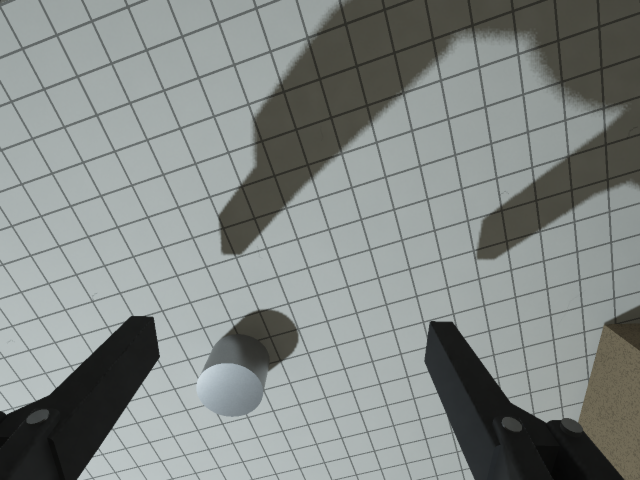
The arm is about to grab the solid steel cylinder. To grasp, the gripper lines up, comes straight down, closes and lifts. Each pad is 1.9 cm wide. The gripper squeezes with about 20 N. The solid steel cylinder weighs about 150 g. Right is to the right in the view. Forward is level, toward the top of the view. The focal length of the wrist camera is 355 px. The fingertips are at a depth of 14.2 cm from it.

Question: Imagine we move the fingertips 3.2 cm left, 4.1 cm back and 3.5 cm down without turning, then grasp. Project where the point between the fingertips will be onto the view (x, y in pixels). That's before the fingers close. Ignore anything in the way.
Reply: (239, 365)

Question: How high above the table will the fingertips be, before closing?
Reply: 0.6 cm

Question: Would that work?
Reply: Yes.

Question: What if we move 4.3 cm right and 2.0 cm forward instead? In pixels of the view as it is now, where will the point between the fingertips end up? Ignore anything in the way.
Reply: (403, 295)

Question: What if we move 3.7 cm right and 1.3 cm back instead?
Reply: (382, 367)

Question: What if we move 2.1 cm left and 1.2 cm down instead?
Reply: (244, 321)

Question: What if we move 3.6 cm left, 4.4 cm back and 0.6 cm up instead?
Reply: (208, 437)

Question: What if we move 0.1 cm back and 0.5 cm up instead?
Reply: (291, 350)
